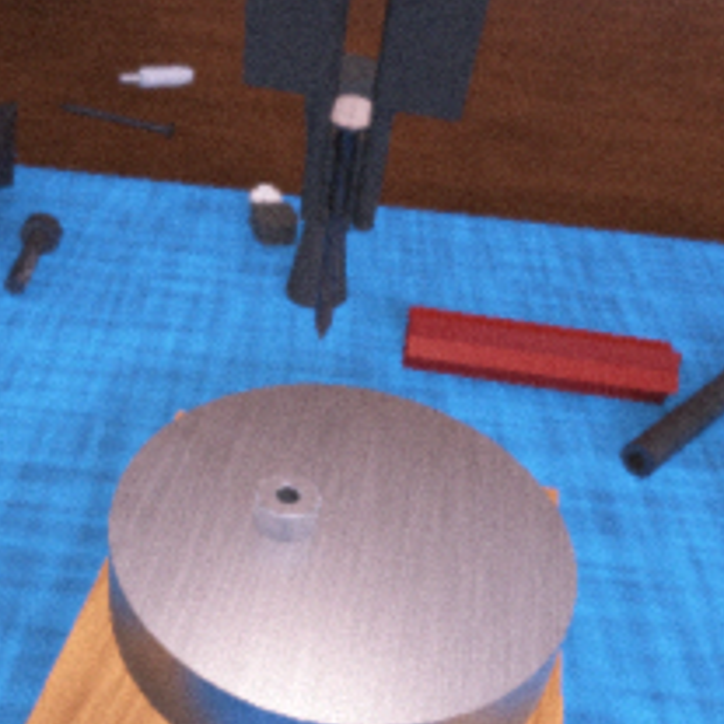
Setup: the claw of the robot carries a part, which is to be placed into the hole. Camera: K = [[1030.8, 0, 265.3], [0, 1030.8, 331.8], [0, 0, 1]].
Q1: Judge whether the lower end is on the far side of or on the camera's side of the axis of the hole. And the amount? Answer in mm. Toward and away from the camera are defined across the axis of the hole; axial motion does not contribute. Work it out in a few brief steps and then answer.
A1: Lower end at [320, 339], hole at [288, 494]
Gap along the axis ≈ 44.2 mm
Pushed straight in, it lands at [300, 489]
Its miss has a component of 6.3 px away from the camera
Scale that way ≈ 2.82 px/mm
Offset = 6.3 / 2.82 = 2.2 mm
Answer: Far side, 2.2 mm

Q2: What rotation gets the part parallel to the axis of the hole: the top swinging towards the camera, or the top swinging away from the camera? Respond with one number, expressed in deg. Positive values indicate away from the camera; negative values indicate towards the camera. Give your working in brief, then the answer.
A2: If it were straight, the part would be seen about 56° from end-on
It's seen about 40° from end-on
Its top leans 56 - 40 = 16° towards the camera, so its lower end points away from the camera
Answer: 16

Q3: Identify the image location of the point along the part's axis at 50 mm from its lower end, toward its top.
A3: [344, 163]

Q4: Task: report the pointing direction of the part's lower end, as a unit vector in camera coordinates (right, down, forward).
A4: [-0.05, 0.64, 0.76]

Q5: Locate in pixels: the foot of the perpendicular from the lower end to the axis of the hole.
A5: [307, 343]
